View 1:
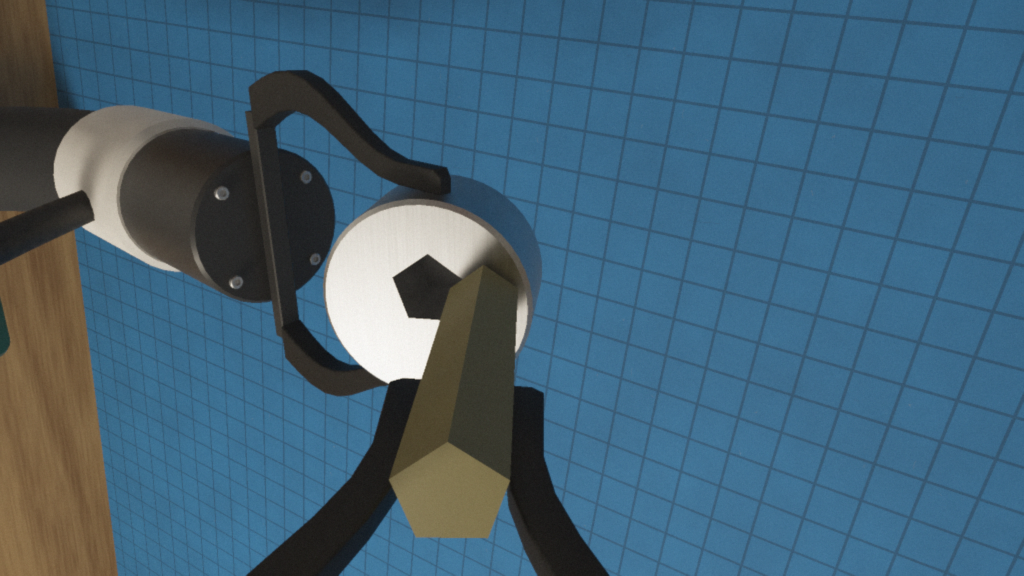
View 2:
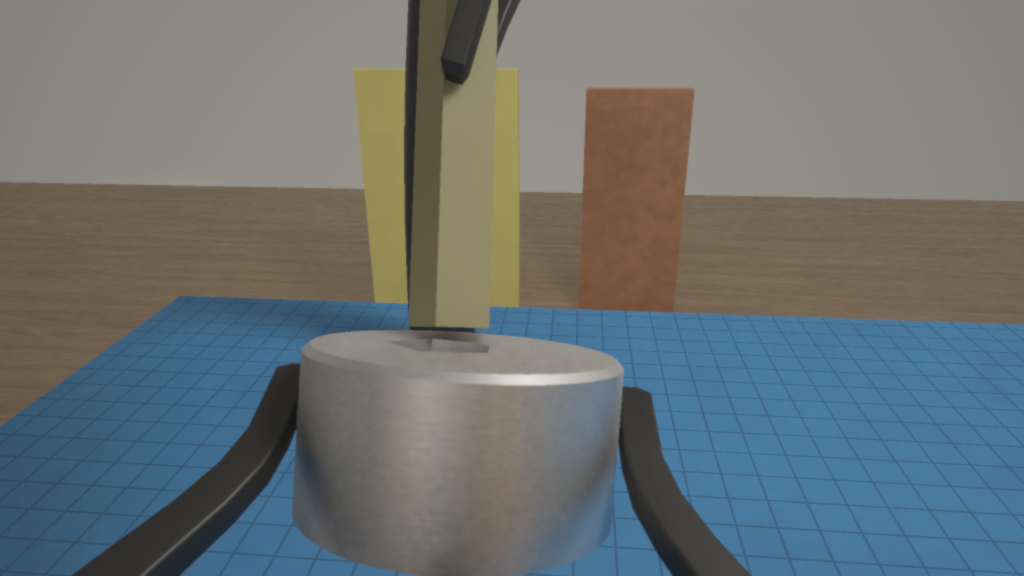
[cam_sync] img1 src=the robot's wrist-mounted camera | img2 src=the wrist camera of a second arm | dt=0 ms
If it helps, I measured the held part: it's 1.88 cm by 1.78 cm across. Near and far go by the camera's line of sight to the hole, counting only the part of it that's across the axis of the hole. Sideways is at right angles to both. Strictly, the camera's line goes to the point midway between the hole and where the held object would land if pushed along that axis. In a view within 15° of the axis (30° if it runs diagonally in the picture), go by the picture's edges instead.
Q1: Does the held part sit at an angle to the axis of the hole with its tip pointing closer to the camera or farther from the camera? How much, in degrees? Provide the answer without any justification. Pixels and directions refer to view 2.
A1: Closer, 6°

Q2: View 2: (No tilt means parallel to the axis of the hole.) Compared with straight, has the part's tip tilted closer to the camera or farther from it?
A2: Closer to the camera.

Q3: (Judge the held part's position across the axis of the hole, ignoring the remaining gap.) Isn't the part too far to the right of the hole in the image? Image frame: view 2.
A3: Yes

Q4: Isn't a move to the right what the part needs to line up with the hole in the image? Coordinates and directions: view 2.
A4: No

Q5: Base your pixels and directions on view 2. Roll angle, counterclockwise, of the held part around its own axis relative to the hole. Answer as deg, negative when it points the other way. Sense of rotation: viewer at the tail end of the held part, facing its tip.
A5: 1

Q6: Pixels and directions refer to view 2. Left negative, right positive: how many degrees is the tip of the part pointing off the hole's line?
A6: 2°

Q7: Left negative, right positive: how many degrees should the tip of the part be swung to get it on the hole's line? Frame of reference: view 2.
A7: -2°

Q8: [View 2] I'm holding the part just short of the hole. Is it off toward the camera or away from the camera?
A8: It's off away from the camera.

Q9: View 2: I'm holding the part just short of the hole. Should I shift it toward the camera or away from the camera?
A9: I should shift it toward the camera.
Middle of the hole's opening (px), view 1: (429, 290)
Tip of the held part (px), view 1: (484, 298)
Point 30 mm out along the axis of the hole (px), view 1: (399, 338)
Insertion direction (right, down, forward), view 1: [0.13, -0.38, 0.91]
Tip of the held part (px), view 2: (452, 327)
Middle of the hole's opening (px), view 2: (443, 345)
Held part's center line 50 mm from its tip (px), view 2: (459, 106)
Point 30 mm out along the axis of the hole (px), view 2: (453, 193)
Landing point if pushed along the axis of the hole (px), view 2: (452, 337)
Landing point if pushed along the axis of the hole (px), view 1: (485, 295)
